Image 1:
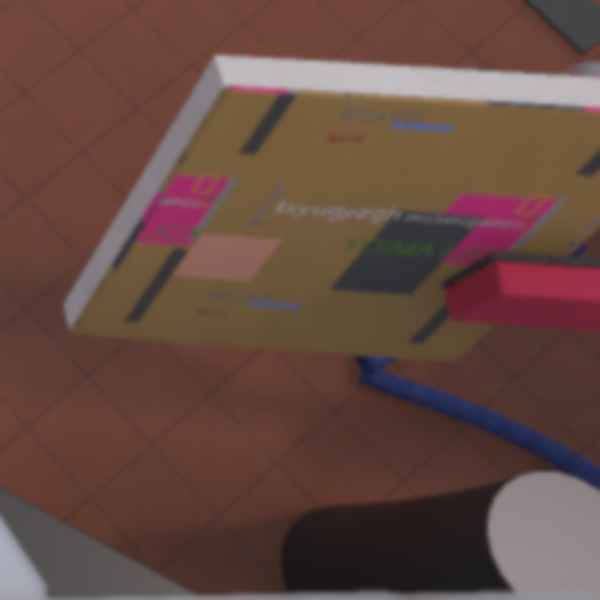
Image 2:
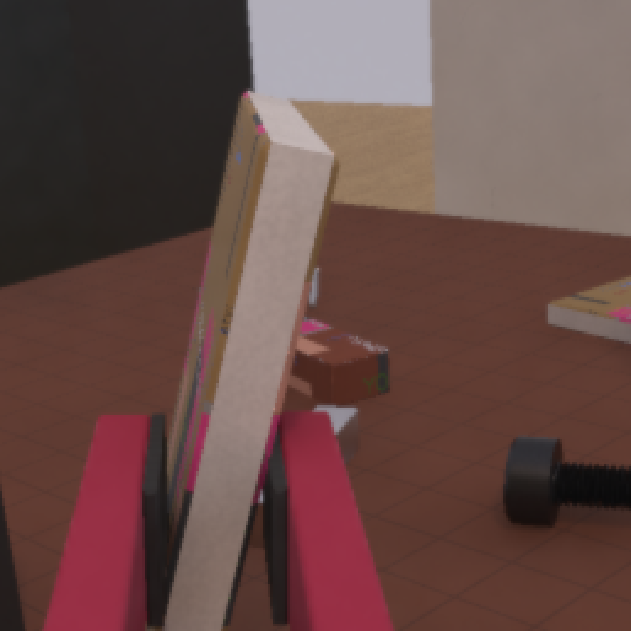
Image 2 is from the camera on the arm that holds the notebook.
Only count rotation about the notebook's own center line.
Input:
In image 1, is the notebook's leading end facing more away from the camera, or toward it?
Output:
toward

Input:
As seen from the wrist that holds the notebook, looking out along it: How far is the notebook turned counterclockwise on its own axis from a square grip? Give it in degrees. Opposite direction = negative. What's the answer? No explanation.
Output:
-13

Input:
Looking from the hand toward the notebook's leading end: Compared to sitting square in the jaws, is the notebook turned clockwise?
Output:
yes

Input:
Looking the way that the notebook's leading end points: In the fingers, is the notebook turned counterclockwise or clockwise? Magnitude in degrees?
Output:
clockwise, 13°
